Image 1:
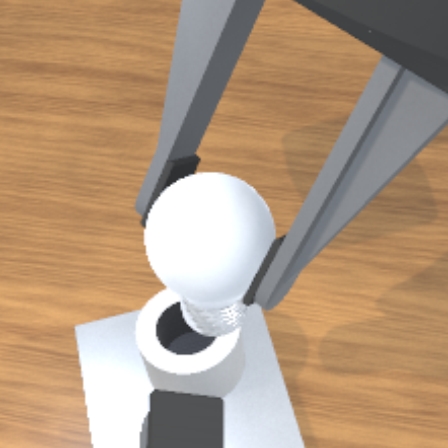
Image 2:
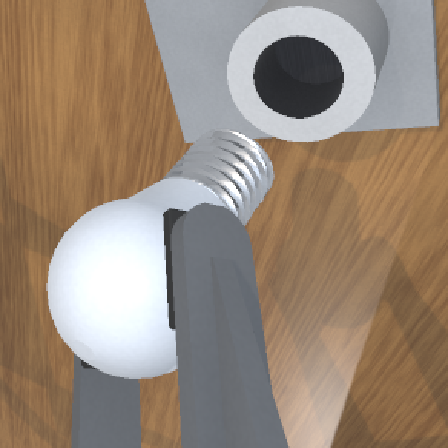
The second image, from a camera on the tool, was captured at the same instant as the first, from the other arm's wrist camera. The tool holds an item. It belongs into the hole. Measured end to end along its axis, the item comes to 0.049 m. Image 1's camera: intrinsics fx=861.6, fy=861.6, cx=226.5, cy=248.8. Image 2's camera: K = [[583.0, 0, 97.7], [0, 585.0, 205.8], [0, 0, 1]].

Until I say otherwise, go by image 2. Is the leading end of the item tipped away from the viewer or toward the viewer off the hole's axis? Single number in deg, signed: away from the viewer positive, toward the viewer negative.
-7
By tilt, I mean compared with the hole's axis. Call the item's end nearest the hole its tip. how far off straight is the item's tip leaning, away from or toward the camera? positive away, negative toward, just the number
-7°
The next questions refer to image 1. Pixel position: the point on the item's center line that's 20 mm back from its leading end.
(212, 269)
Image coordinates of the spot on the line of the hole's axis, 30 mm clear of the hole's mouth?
(171, 262)
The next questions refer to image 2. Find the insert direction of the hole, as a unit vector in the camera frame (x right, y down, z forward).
[0.47, -0.56, 0.68]
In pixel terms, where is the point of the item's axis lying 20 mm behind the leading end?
(182, 228)
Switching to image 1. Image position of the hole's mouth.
(187, 326)
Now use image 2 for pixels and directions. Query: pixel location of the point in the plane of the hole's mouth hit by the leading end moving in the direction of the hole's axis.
(262, 117)
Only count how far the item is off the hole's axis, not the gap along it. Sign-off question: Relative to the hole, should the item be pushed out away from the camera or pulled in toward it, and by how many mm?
In toward the camera, 11.4 mm
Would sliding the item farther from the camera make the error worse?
Yes
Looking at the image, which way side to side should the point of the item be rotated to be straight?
Left
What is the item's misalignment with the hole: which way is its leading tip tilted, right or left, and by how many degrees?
Right, 6 degrees
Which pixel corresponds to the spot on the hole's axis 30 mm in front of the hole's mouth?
(253, 154)
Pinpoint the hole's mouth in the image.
(296, 78)
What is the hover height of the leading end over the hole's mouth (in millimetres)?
19.5 mm
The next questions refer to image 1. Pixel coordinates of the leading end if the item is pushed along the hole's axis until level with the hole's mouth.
(222, 346)
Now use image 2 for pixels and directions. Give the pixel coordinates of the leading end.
(233, 164)
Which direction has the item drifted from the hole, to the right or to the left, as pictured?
It has drifted to the left.
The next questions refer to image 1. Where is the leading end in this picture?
(215, 306)
